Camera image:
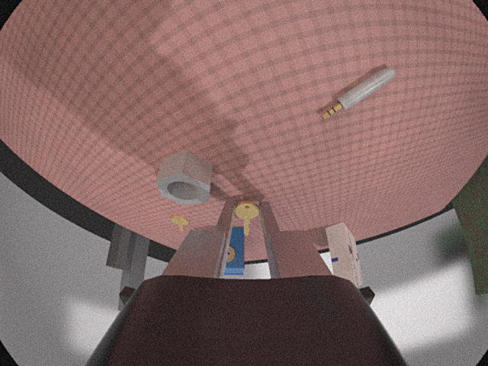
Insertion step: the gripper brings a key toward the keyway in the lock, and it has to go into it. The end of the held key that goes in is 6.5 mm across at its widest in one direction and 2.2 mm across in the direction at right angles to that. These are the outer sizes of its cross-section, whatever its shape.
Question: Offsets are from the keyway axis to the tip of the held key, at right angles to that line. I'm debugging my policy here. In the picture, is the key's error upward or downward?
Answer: Upward
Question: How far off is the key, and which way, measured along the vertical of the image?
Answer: 16.6 mm toward the top
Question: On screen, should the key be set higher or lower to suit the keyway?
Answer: lower
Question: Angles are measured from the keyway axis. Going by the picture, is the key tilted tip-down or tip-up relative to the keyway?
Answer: tip-down
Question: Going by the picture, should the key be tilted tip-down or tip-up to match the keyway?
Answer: tip-up
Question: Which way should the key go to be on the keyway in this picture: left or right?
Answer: left
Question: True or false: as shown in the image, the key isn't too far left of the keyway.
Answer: True
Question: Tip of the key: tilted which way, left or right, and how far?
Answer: 3.8° to the right
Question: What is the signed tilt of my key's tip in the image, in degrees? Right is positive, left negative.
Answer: 3.8°
